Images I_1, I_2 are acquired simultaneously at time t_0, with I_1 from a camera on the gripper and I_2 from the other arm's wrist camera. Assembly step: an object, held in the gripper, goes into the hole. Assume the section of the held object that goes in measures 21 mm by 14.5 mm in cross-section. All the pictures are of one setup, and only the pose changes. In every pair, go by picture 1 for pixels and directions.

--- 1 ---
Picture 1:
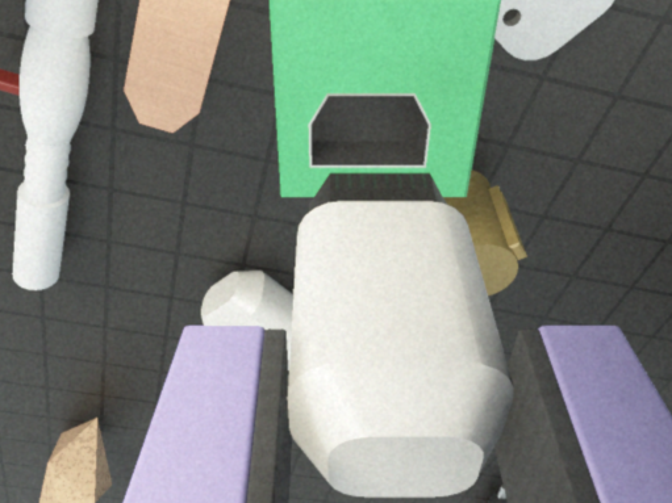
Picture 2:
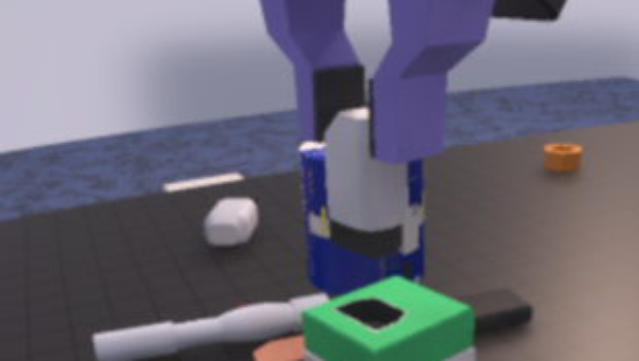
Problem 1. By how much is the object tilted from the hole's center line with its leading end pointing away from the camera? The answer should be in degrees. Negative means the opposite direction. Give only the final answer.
0

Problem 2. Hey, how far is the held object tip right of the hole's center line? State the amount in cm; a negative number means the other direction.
0.0

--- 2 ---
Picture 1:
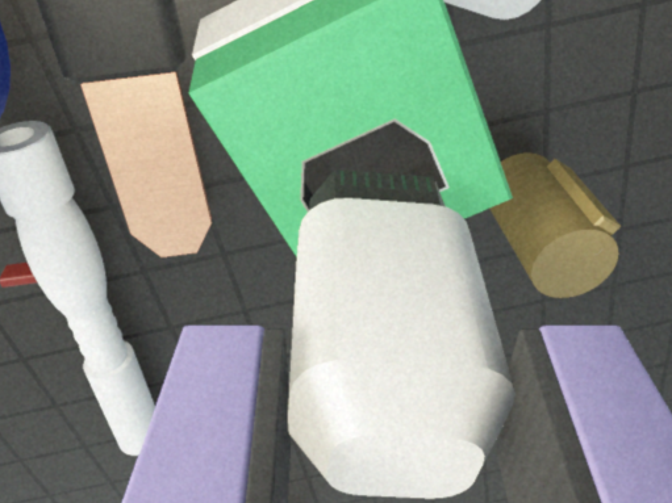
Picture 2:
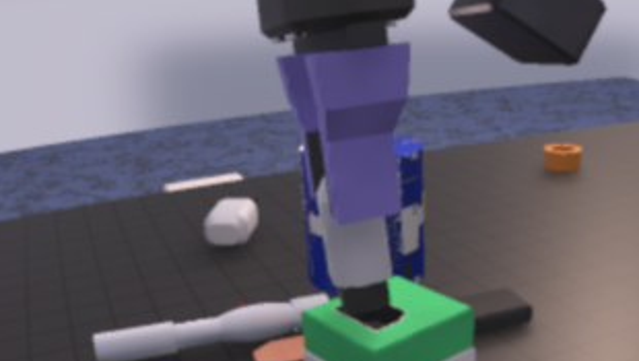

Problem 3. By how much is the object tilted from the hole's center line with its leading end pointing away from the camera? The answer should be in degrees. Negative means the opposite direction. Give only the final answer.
-2

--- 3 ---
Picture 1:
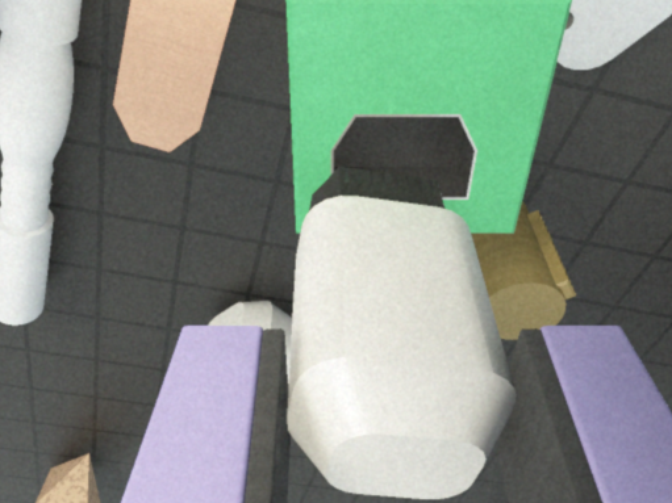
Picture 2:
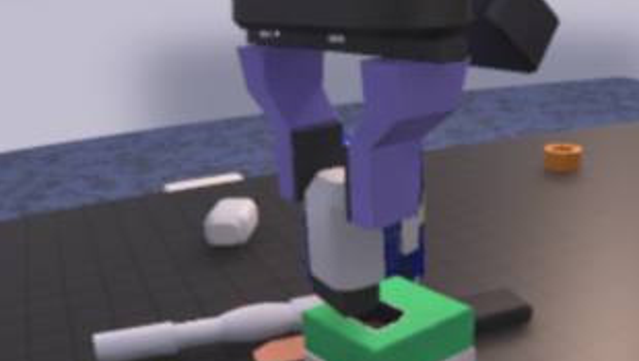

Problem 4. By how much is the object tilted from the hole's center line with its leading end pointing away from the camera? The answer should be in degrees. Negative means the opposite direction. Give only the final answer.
0

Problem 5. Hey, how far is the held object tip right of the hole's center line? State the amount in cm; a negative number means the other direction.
-0.5

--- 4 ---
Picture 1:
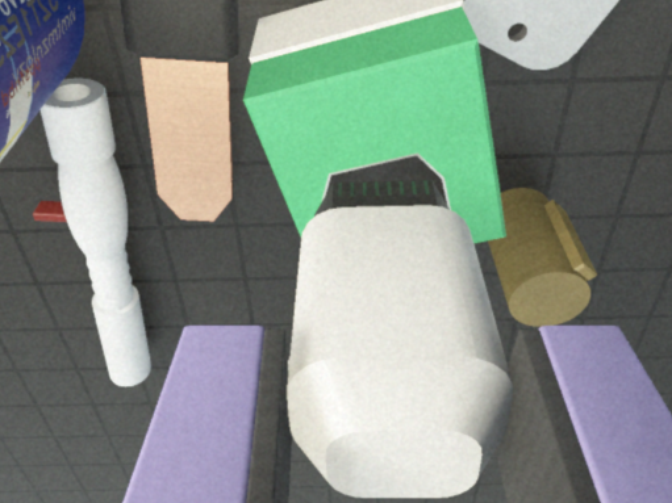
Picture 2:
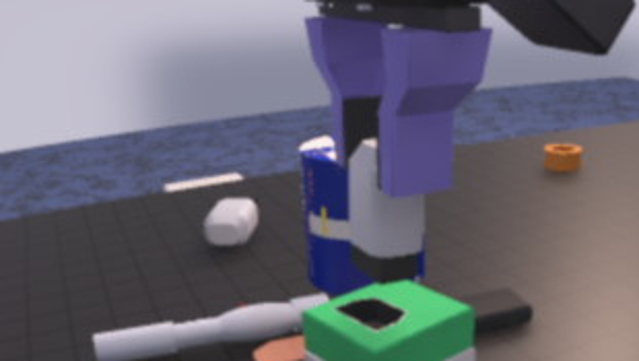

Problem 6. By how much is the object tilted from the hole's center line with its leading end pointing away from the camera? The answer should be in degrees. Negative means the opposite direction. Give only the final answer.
3

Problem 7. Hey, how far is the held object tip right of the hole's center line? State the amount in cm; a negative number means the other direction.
-0.1

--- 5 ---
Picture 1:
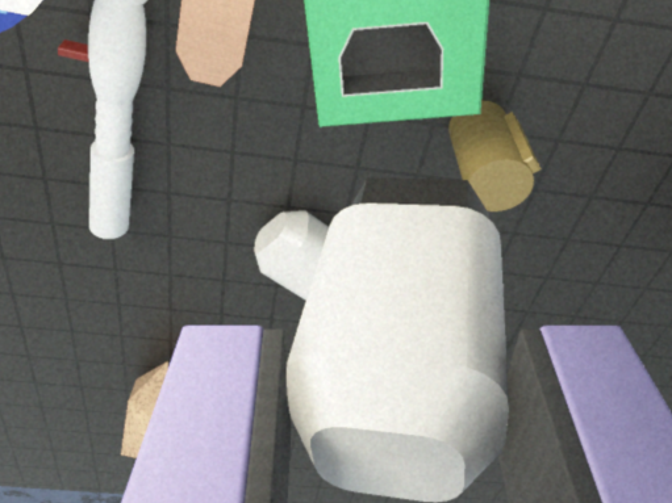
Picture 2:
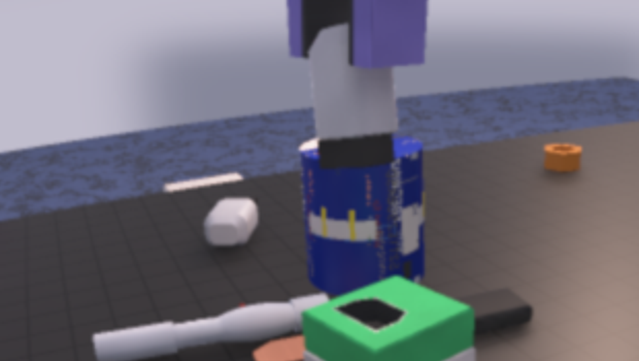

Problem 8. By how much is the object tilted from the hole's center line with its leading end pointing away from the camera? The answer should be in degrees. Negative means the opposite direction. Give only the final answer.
5

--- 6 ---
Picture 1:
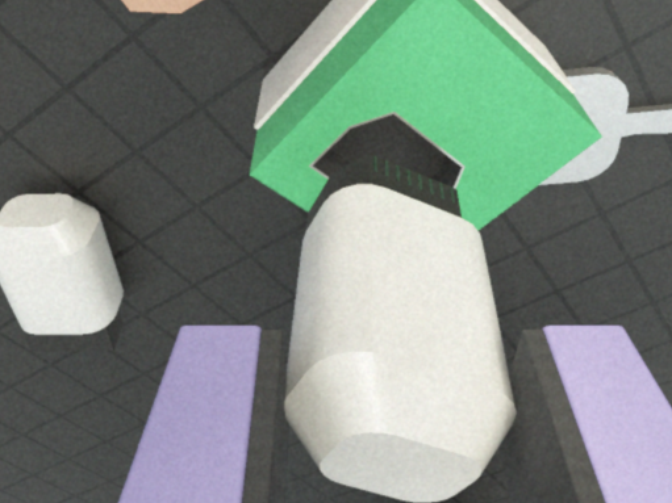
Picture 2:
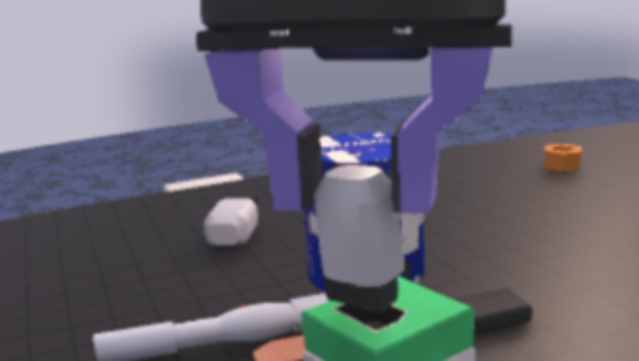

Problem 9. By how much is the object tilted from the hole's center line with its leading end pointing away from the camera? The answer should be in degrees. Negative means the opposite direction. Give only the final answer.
-2

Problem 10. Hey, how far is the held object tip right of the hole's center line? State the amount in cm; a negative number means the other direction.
-0.1
